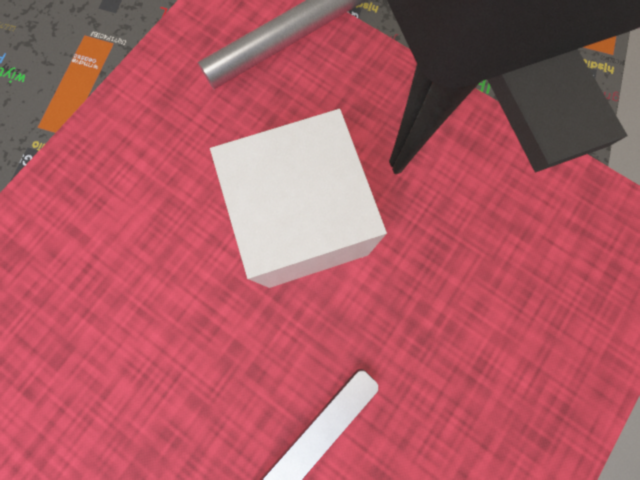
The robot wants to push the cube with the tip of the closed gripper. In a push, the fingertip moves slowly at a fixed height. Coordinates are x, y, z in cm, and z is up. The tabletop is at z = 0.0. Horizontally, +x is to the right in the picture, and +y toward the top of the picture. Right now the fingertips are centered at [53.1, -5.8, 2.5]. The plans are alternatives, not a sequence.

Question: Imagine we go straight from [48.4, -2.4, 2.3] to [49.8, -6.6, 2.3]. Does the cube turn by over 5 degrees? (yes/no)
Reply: yes

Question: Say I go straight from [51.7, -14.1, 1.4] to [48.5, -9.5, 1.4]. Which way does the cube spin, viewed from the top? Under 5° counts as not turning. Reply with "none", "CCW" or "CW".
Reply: none

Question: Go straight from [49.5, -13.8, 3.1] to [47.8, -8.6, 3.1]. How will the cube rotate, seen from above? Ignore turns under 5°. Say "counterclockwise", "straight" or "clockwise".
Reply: straight

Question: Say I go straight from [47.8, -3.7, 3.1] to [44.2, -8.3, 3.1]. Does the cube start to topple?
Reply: No.
